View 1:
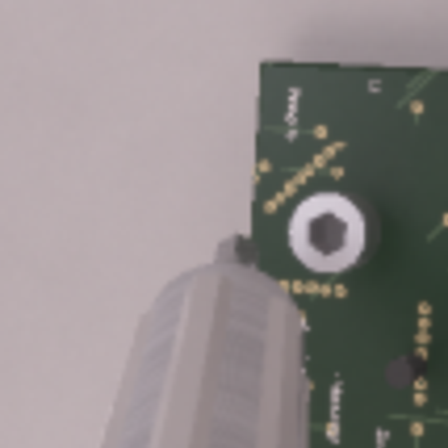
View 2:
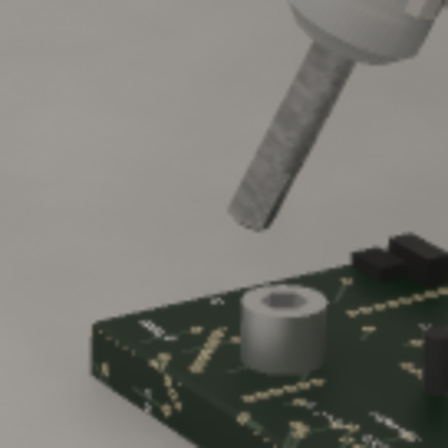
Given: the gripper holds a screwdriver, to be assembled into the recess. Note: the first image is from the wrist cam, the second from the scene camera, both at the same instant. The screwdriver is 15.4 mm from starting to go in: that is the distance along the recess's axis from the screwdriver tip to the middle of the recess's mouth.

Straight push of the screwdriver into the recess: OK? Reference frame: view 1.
No. Tilt the screwdriver's back end 18° up in the image and 16° away from the camera, pivoting on its tip. Shift the screwdriver 1.1 mm up in the image and 9.3 mm towards the camera. Then push it straight in.
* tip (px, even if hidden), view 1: (237, 253)
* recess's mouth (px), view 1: (327, 233)
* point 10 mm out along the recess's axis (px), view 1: (306, 236)
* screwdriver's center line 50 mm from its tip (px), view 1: (216, 389)
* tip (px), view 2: (247, 220)
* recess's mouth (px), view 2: (284, 301)
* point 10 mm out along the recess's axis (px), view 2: (286, 237)
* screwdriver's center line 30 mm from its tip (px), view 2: (339, 42)
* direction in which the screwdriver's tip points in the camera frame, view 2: [-0.39, 0.79, 0.48]
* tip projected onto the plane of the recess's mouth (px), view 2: (244, 319)
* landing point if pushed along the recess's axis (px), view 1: (273, 248)
